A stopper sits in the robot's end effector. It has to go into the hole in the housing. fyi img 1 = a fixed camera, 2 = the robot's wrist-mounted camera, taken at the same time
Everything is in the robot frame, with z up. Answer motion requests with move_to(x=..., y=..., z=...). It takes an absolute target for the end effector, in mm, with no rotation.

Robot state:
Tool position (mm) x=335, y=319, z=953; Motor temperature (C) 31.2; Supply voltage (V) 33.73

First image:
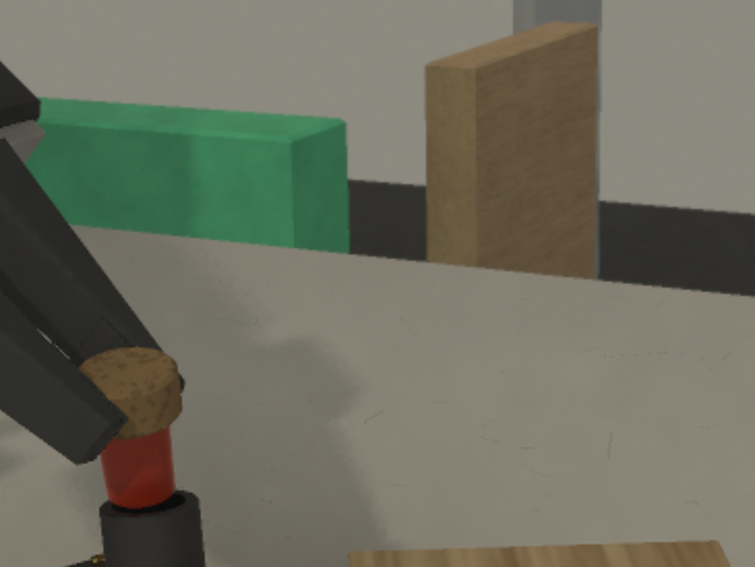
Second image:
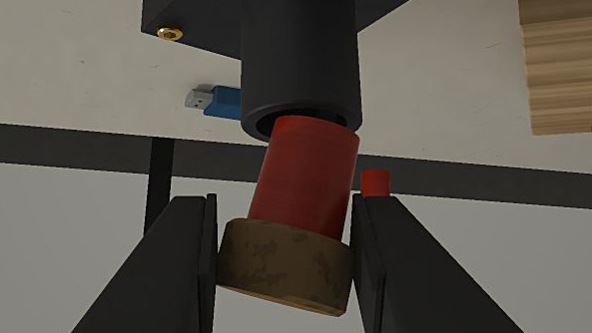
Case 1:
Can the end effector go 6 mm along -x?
move_to(x=329, y=319, z=953)
